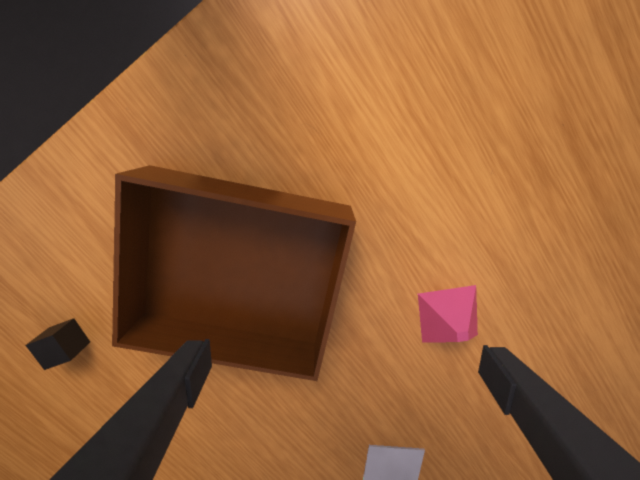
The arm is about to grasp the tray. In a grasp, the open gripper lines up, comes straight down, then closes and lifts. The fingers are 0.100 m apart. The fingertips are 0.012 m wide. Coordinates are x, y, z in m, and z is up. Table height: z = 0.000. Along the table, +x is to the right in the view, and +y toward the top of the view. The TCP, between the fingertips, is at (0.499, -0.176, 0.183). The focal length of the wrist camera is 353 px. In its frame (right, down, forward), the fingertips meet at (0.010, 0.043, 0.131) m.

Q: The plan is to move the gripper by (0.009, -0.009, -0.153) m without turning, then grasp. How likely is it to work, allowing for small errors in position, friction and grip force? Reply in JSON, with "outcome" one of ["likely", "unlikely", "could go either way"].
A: {"outcome": "likely"}
